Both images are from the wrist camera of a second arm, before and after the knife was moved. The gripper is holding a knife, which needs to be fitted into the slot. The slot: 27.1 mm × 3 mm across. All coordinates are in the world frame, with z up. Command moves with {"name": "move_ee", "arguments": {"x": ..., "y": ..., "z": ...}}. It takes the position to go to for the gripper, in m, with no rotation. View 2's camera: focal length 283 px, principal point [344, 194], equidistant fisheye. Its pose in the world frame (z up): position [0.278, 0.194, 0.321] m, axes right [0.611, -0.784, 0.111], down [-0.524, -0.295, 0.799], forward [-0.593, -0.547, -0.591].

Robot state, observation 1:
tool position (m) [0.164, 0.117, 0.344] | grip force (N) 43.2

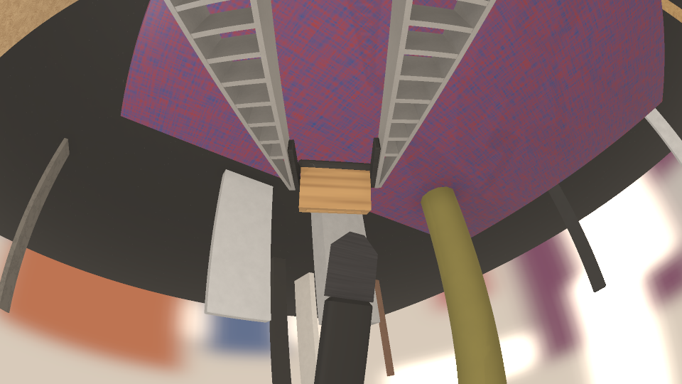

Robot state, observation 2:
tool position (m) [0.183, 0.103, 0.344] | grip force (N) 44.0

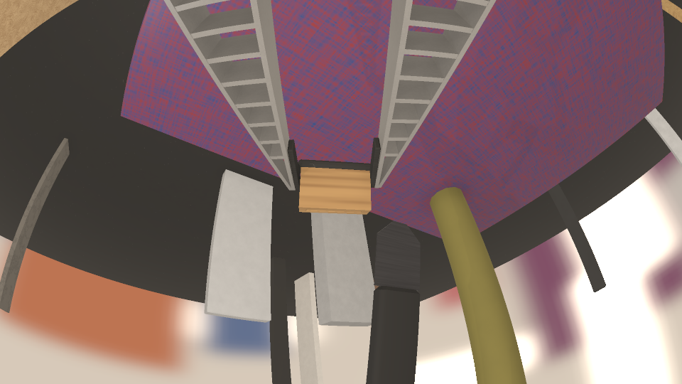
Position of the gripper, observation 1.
[0.164, 0.117, 0.344]

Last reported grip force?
44.0 N

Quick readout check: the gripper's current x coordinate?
0.183 m
